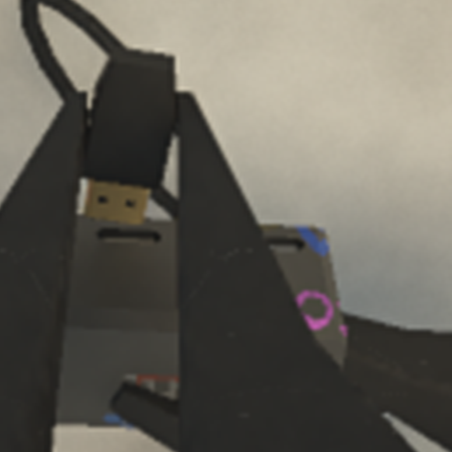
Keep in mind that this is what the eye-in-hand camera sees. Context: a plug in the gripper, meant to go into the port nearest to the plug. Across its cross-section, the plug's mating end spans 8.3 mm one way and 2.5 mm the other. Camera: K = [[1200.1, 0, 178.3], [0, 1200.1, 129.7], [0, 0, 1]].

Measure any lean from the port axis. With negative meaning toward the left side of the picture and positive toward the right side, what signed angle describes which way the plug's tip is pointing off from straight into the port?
-6°

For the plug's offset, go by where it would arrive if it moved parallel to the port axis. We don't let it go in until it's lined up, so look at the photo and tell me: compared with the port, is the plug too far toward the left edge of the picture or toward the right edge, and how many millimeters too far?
Toward the left edge, 2.2 mm
